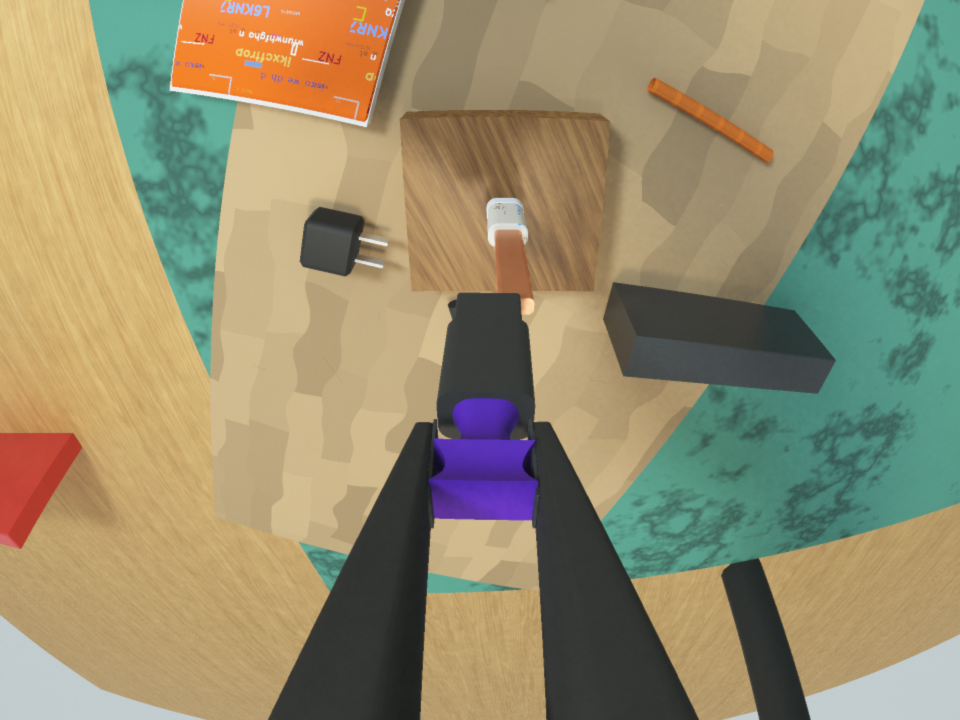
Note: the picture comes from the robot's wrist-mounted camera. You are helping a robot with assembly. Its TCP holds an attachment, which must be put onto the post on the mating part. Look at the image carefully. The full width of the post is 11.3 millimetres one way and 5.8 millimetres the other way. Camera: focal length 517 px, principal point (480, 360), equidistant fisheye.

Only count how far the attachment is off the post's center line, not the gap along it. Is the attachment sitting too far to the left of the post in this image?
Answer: Yes
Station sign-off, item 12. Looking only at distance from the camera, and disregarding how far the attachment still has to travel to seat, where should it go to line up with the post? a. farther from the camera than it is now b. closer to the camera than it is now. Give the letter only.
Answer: b
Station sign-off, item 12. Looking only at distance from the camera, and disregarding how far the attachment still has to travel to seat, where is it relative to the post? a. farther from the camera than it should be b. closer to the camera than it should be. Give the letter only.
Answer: a
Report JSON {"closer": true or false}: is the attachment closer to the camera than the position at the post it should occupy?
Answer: {"closer": false}
